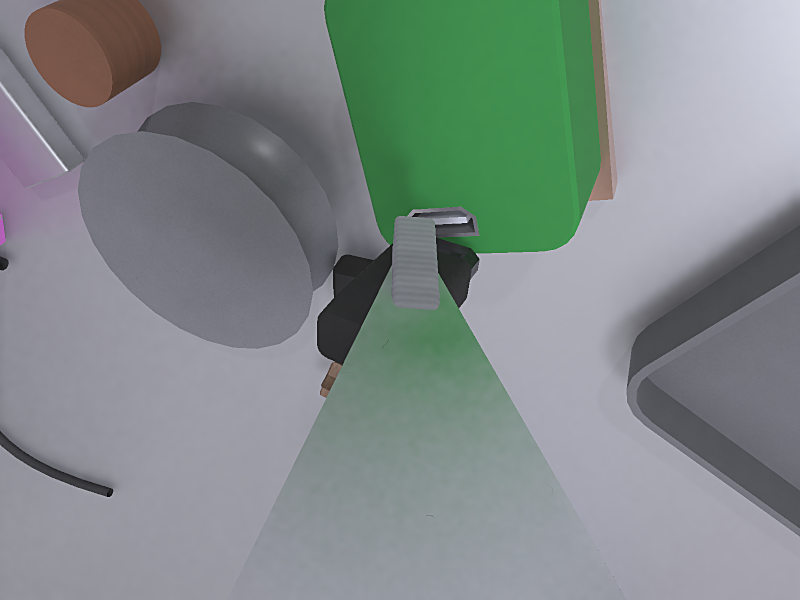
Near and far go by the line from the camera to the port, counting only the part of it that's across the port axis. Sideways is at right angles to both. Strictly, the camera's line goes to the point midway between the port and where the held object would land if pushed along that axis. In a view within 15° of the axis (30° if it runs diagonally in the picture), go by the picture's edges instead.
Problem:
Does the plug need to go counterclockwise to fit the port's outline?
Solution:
Yes
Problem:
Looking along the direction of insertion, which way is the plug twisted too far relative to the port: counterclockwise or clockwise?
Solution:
clockwise
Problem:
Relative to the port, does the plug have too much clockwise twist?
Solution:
Yes.
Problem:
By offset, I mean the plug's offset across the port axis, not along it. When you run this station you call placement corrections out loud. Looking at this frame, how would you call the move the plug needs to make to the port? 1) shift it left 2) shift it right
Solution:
1
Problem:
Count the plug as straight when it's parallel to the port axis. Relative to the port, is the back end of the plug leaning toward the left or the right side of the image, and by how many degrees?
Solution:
Toward the left side, 4.0 degrees
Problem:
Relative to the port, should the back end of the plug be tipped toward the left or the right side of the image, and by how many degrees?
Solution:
Toward the right side, 4.0 degrees
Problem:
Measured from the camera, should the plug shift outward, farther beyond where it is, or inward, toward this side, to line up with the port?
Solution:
Inward
